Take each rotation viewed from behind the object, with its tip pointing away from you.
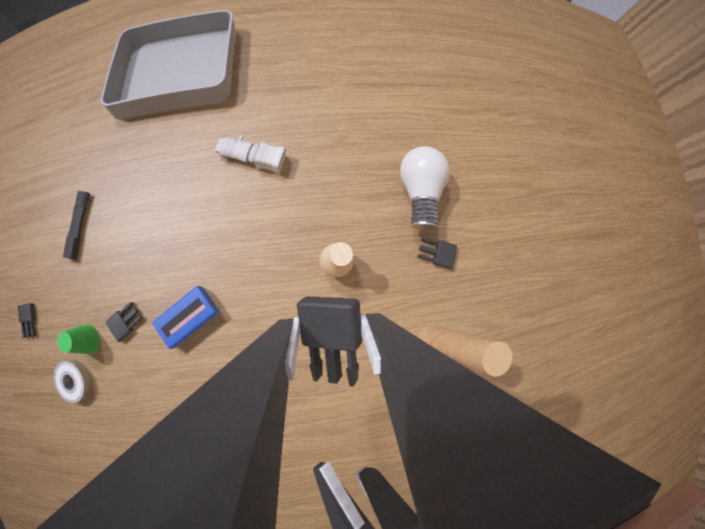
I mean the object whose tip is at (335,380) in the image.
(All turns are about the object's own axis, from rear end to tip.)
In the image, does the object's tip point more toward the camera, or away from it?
away

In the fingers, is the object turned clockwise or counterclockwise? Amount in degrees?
clockwise, 24°

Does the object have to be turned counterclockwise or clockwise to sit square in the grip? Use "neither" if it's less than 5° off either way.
counterclockwise
